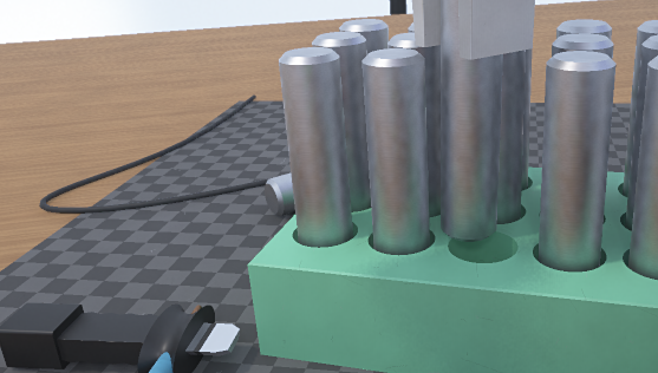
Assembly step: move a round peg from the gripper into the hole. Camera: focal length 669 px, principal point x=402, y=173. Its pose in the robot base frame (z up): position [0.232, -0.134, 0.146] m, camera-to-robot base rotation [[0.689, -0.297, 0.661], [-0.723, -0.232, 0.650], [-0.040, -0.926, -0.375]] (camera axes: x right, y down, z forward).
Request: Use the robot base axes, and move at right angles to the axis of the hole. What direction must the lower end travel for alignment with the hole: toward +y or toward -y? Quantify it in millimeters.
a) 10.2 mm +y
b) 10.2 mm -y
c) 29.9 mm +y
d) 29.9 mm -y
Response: b
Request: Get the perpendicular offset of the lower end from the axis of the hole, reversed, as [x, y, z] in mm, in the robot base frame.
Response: [-5.0, -10.2, 0.0]
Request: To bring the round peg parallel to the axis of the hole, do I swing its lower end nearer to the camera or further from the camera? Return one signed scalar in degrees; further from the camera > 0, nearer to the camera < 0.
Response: -0.4
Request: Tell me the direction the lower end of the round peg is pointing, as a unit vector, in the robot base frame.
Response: [-0.01, 0.02, -1.00]
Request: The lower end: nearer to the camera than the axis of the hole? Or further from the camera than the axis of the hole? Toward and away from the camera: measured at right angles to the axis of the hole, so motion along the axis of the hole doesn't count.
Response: further
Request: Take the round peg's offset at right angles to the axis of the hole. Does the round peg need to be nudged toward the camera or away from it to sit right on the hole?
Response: Toward it
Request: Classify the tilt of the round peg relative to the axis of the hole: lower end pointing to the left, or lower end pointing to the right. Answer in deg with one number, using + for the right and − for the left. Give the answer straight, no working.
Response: -1.1
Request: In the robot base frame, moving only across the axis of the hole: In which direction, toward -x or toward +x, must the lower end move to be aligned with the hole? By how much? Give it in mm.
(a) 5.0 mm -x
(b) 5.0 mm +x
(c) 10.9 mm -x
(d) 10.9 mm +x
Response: a
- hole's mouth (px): x=482, y=245
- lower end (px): x=468, y=231
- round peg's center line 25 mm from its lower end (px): x=469, y=165
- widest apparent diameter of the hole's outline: 70 px
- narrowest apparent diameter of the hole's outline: 33 px
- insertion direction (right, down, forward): [0.04, 0.93, 0.37]
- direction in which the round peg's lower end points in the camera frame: [0.02, 0.92, 0.38]
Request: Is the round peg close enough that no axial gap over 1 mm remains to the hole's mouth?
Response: yes
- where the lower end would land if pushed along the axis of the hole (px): x=468, y=232
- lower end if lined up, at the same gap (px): x=482, y=245
